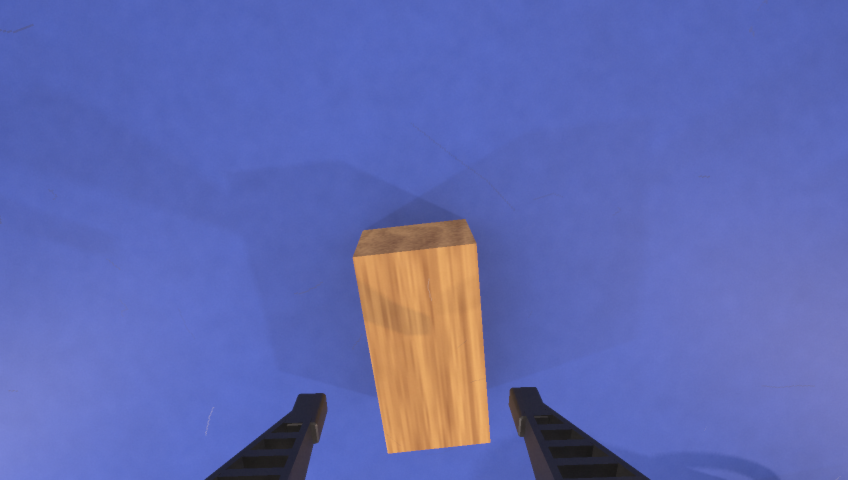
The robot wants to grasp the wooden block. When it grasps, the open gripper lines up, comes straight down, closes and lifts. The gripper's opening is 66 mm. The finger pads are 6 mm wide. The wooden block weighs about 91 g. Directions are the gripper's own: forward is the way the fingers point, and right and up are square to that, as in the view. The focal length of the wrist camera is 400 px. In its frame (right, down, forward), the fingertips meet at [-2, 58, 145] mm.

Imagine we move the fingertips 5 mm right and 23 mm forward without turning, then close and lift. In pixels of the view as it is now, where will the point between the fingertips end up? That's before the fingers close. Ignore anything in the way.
[430, 359]

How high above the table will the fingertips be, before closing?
33 mm

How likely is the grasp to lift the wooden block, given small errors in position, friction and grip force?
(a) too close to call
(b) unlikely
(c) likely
a
